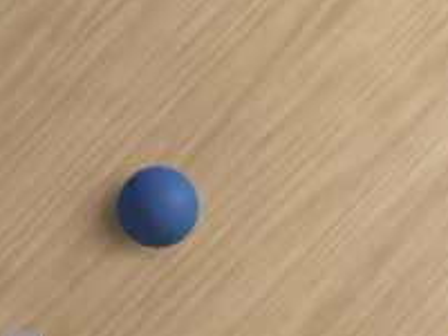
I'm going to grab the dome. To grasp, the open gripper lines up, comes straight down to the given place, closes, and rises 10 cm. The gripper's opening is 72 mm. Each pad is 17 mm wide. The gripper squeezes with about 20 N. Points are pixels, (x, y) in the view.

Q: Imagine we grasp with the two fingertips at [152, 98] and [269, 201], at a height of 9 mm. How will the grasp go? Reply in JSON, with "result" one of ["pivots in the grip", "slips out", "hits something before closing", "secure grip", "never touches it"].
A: {"result": "never touches it"}
